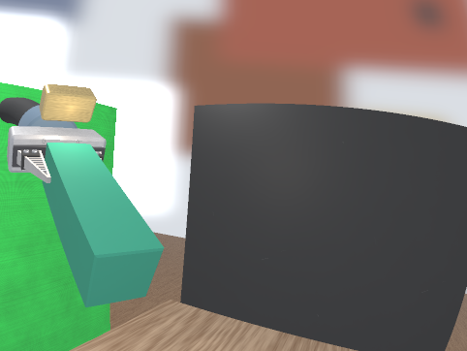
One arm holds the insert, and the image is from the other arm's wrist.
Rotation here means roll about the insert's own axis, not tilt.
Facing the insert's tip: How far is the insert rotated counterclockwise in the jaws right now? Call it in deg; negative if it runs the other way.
0.0
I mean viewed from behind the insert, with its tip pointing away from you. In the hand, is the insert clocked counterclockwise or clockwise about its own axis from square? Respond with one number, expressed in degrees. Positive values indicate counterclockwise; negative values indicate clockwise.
0.0
